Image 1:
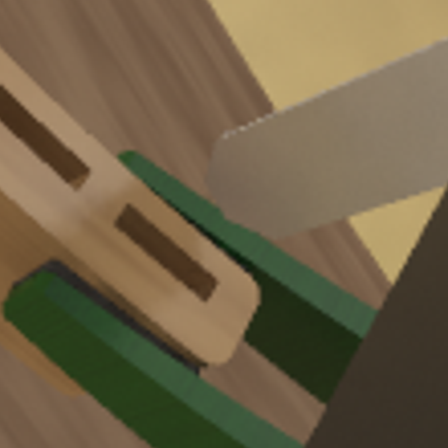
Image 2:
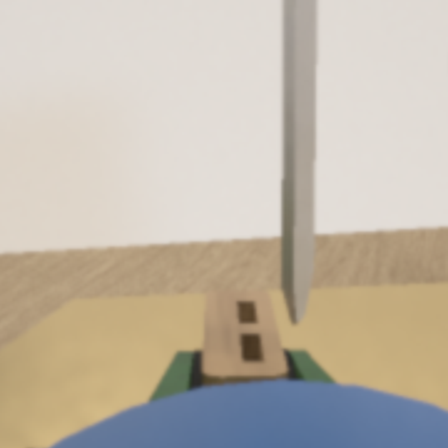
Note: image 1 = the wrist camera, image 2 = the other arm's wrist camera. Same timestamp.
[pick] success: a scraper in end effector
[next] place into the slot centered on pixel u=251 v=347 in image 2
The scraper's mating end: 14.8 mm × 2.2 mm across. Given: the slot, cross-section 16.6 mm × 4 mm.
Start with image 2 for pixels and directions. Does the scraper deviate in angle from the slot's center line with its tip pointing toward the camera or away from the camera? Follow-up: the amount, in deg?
Away, 1°
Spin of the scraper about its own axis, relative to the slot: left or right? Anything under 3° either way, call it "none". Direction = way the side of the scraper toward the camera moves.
Left
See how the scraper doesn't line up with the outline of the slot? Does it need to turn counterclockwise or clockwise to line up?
counterclockwise
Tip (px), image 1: [218, 198]
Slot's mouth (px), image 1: [167, 253]
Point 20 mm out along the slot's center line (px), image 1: [246, 223]
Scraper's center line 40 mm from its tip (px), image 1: [408, 127]
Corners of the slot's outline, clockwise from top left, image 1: [127, 201], [219, 280], [206, 303], [113, 224]
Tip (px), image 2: [298, 319]
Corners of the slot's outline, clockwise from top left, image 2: [239, 333], [260, 333], [264, 362], [242, 362]
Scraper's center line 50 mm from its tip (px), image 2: [300, 37]
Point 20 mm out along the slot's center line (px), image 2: [251, 242]
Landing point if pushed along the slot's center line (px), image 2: [297, 347]
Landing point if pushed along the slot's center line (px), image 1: [198, 207]
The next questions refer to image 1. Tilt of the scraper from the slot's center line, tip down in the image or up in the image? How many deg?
Up, 2°
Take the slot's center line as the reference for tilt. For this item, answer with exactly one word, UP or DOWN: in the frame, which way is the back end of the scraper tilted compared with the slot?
DOWN
